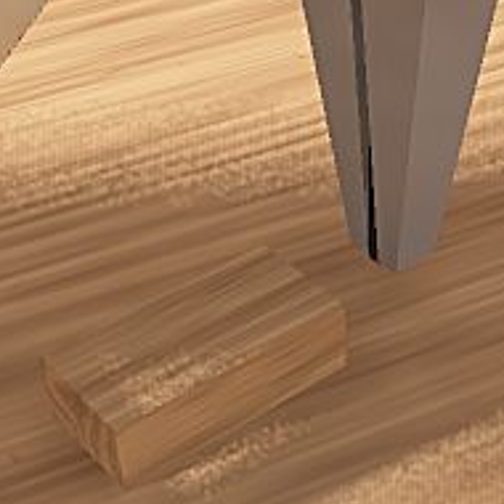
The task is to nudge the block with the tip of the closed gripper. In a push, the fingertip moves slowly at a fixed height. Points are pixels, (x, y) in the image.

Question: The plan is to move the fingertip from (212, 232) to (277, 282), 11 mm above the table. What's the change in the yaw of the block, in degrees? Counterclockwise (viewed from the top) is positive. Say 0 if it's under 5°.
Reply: -22
